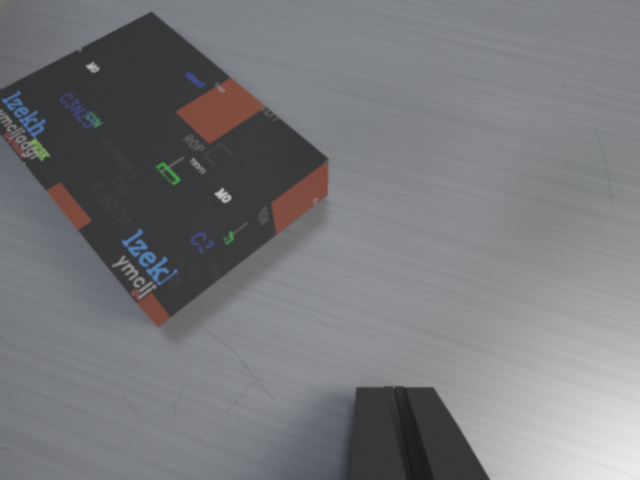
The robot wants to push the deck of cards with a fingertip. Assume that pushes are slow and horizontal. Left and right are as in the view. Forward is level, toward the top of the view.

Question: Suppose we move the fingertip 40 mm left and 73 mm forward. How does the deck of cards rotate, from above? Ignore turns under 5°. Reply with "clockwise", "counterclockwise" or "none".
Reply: counterclockwise
